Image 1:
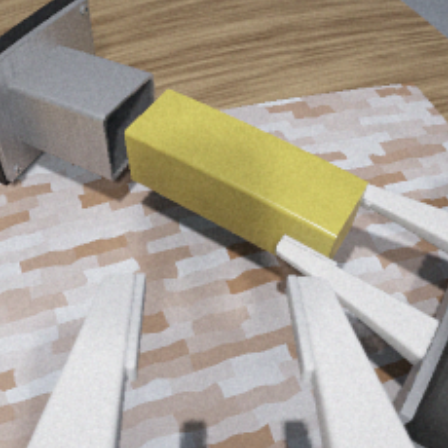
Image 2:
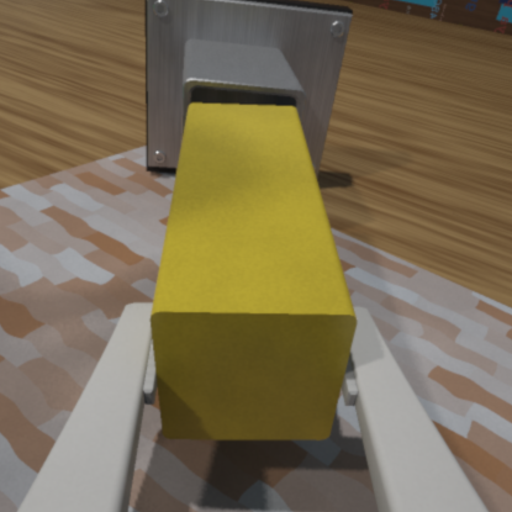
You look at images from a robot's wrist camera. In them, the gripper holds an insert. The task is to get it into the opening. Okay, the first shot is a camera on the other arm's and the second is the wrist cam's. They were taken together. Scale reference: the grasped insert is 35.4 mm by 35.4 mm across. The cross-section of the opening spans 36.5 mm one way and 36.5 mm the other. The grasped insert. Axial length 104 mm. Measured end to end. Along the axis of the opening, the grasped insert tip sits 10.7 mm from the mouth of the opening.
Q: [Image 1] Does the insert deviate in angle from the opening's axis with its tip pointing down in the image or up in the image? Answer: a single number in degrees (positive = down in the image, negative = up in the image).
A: -3.4
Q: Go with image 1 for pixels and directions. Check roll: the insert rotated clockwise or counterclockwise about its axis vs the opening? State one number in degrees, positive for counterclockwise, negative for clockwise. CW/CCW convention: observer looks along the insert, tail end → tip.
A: 4.3
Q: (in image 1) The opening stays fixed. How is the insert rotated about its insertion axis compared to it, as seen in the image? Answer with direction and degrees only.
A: counterclockwise 4.3 degrees
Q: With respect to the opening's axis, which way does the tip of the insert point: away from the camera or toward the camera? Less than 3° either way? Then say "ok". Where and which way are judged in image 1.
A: ok
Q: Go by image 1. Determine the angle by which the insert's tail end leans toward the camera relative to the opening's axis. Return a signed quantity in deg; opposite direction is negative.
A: 0.9
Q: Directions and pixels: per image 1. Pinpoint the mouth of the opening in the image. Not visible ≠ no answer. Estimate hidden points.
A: (132, 127)
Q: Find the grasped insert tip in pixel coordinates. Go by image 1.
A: (150, 134)
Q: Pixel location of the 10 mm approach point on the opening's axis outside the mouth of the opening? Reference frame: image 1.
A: (149, 133)
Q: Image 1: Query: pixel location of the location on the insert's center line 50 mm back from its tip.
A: (239, 177)
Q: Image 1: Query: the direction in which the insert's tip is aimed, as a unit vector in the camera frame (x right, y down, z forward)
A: [-0.84, -0.48, 0.23]
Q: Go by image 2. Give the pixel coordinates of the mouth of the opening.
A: (239, 146)
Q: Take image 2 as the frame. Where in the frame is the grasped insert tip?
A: (241, 157)
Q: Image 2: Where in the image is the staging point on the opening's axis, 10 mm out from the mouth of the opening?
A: (242, 157)
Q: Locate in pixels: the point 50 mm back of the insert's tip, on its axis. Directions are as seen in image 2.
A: (244, 234)
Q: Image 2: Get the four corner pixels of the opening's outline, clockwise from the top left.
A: (191, 87), (298, 98), (281, 196), (186, 189)
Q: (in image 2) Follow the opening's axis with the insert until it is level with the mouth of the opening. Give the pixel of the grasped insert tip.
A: (239, 146)
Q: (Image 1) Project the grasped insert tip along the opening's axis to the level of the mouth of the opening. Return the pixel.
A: (132, 127)
